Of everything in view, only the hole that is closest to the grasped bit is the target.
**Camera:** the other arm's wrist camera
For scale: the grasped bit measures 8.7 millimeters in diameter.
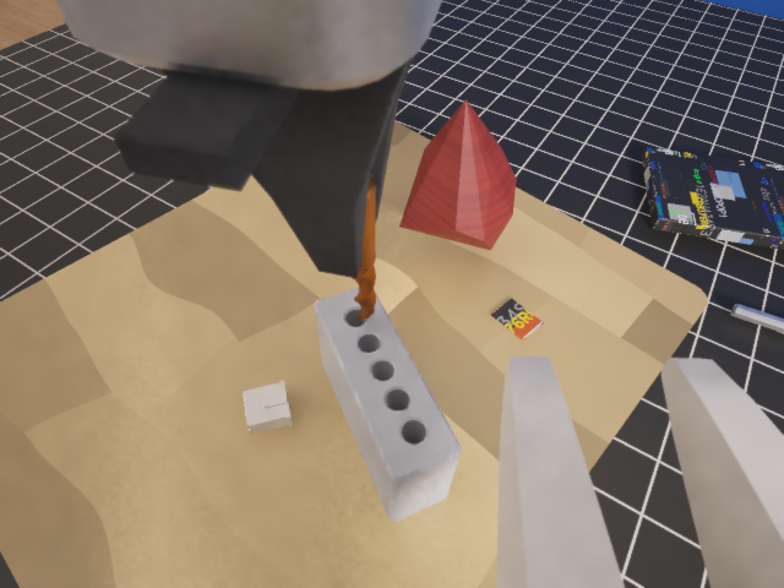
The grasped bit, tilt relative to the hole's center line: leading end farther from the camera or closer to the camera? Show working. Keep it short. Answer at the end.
If it were straight, the grasped bit would be seen about 37° from end-on
It's seen about 20° from end-on
Its rear end leans 37 - 20 = 17° closer to the camera, so its leading end points farther from the camera
Final answer: Farther
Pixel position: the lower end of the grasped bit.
(365, 314)
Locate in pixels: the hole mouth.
(356, 316)
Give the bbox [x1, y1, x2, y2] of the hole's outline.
[345, 308, 367, 325]
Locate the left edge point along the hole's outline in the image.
(345, 317)
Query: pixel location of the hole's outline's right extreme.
(367, 316)
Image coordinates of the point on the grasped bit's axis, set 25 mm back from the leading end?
(364, 291)
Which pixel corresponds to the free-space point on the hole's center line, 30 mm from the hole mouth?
(353, 269)
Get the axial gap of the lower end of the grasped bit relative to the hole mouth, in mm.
2.7
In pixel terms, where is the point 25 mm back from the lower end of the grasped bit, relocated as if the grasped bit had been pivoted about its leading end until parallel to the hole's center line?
(364, 274)
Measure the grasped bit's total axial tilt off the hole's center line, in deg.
18
